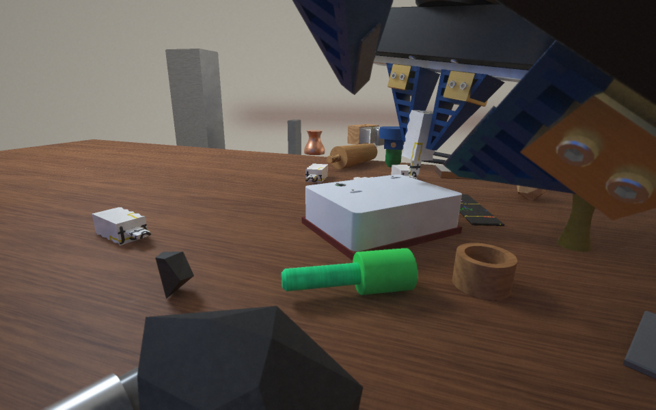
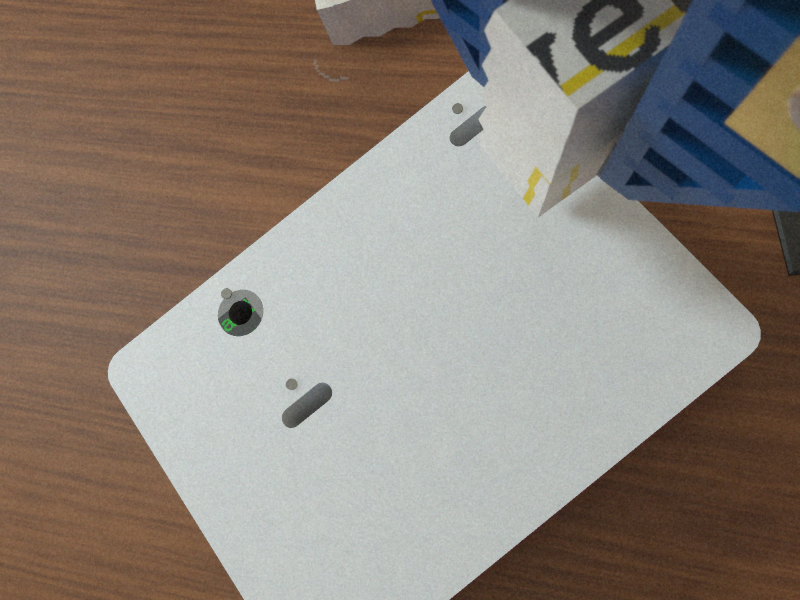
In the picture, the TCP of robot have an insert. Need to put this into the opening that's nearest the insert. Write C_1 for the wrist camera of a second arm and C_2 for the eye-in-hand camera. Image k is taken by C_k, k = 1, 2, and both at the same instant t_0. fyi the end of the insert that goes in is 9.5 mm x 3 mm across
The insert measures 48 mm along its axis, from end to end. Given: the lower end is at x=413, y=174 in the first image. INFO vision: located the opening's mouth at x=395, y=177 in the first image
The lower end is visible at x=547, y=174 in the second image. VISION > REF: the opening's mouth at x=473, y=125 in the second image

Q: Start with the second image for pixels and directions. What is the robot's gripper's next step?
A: Tilt the insert's top 6 degrees to the left and 5 degrees further from the camera, pivoting on its lower end. Twist it 3 degrees anticlockwise, as seen from its top. Shift the insert 11.8 mm to the left and 13.7 mm further from the camera. Then guide it straight in.

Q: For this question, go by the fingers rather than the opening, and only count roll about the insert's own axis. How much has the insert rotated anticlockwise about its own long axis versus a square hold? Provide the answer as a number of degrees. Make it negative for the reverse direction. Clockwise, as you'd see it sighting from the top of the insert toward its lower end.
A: -13

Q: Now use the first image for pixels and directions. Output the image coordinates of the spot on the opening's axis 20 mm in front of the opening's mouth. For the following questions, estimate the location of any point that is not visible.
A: x=397, y=153

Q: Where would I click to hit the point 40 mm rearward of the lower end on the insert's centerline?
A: x=424, y=123

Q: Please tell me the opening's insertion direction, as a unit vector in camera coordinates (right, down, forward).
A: [-0.02, 0.95, 0.31]

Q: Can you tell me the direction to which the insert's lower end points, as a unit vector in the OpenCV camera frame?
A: [-0.11, 0.91, 0.39]

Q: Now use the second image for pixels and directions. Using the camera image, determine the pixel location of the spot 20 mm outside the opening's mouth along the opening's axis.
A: x=462, y=64

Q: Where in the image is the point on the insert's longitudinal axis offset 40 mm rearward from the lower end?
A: x=590, y=51

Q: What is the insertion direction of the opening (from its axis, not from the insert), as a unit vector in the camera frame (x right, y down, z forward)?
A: [0.18, 0.25, 0.95]

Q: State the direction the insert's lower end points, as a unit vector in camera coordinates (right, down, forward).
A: [0.08, 0.18, 0.98]

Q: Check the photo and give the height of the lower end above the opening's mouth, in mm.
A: 6.0 mm

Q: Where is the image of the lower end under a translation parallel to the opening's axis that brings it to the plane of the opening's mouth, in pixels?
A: x=546, y=188

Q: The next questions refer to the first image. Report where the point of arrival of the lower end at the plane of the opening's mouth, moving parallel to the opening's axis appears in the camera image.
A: x=412, y=182
